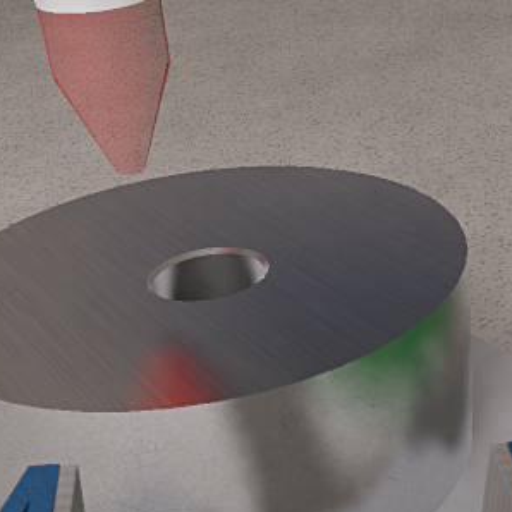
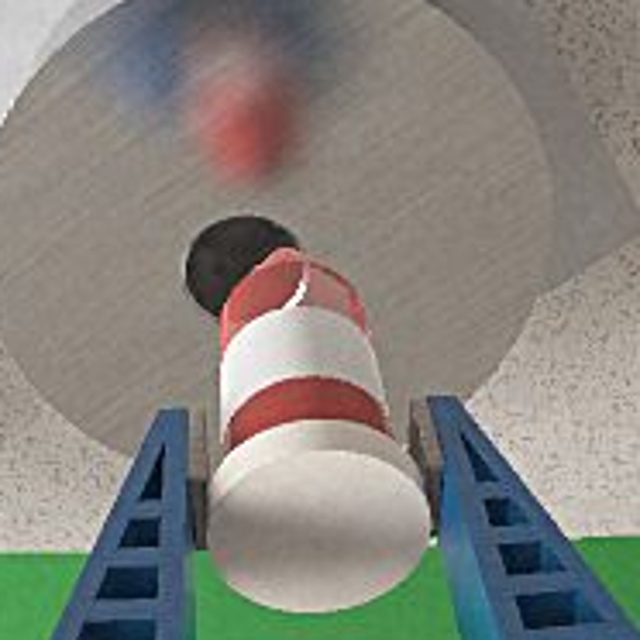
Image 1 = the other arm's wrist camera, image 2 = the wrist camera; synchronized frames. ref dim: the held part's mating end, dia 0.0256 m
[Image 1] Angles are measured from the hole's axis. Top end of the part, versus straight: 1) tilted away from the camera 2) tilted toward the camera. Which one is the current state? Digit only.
2

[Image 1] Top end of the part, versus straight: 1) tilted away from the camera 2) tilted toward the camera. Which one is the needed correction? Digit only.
1

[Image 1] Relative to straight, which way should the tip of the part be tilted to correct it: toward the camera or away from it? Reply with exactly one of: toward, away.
toward

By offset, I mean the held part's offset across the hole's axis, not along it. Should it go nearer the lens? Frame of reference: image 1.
Yes

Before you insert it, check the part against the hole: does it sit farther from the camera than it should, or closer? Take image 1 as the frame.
Farther

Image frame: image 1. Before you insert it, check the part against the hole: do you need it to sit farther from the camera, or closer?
Closer

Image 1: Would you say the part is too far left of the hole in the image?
Yes

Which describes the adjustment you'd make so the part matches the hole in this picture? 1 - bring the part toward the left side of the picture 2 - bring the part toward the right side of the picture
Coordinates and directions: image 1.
2
